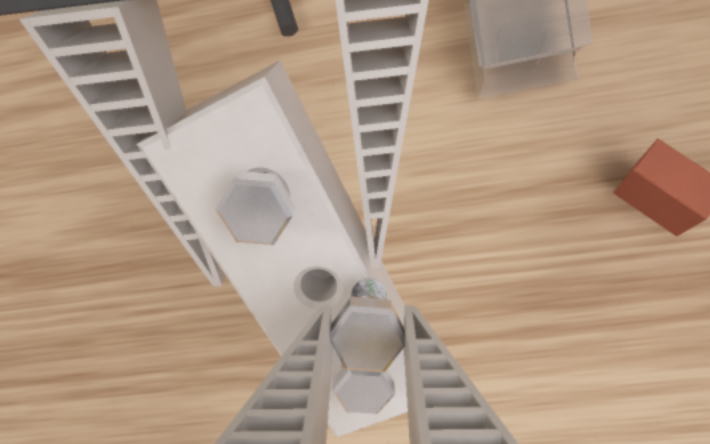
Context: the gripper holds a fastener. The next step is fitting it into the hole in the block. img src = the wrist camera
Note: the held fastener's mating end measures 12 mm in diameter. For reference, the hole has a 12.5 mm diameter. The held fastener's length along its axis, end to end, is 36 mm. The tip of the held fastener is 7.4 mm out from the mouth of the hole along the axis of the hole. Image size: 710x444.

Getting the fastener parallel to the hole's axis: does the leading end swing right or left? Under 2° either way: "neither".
neither
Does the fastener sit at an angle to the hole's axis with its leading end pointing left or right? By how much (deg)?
Right, 1.1°
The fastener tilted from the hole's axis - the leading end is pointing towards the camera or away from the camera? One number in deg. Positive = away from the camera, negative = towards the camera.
8.6
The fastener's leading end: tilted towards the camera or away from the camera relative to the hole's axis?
Away
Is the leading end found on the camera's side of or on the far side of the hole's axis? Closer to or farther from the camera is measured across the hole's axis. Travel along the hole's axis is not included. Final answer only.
Camera's side
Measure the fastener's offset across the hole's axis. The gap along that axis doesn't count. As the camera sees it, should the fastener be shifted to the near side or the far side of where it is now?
the far side
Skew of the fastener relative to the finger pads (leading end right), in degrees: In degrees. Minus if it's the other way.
0.2
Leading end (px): (368, 294)
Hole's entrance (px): (318, 288)
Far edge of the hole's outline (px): (317, 304)
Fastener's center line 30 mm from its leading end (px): (367, 332)
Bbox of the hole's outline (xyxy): [299, 271, 336, 304]
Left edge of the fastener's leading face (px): (351, 292)
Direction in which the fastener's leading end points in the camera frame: [-0.01, -0.42, 0.91]
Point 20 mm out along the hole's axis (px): (313, 319)
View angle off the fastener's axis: 20.1°
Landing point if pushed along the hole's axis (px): (368, 284)
